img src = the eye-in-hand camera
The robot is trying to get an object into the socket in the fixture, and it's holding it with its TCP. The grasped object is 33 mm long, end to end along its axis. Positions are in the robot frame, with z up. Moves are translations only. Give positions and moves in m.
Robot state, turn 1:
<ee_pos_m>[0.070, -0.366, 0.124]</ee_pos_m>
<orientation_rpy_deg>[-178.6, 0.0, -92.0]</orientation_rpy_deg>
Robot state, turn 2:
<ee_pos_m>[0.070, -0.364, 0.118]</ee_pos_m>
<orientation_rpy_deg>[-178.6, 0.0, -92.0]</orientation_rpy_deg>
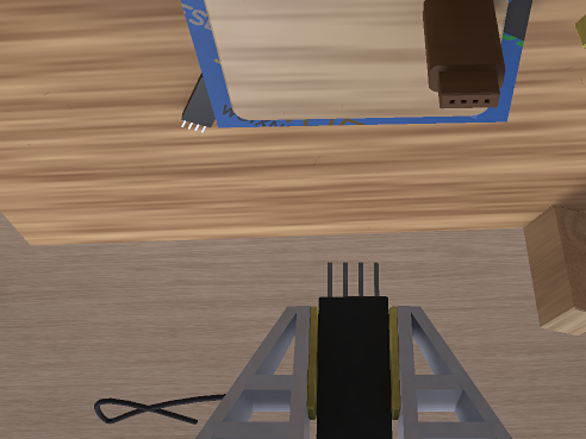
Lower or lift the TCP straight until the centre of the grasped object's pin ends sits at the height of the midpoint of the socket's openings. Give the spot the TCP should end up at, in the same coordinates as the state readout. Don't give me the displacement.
[0.070, -0.364, 0.073]

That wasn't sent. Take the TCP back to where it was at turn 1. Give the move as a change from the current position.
[0.000, -0.002, 0.006]
